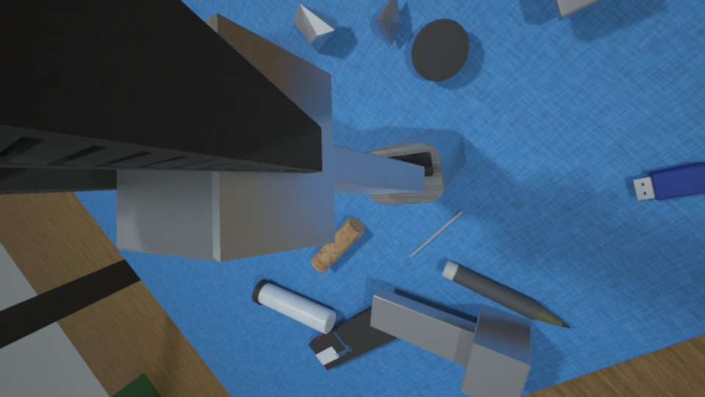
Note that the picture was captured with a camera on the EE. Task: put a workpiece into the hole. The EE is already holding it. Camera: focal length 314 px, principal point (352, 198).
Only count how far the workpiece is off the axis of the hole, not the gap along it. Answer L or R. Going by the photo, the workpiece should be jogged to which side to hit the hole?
L
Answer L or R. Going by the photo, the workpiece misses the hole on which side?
R
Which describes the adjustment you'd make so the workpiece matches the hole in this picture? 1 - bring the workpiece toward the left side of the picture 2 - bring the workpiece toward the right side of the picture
1
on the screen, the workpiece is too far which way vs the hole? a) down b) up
a
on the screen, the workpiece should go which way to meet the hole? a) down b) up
b
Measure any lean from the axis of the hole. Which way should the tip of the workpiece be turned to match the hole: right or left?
Left
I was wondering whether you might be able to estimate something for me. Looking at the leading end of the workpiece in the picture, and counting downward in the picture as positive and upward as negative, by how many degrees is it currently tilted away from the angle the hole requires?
+16.3°
